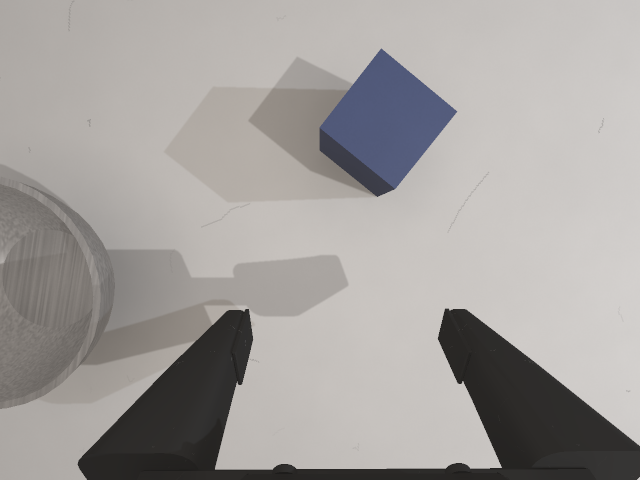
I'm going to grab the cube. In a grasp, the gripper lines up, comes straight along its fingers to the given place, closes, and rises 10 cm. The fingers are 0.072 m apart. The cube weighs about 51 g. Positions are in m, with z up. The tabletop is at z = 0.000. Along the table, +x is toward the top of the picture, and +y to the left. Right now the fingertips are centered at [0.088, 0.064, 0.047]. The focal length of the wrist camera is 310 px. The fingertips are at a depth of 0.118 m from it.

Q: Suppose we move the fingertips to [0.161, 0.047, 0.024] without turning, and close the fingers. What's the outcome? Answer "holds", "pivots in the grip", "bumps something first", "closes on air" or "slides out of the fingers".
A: holds

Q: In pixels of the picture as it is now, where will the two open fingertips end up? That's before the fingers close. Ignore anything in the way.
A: [300, 142] and [464, 142]

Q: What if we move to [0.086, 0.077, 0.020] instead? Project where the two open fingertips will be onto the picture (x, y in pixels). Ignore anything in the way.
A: [236, 309] and [391, 309]

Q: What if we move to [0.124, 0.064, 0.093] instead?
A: [204, 232] and [525, 231]
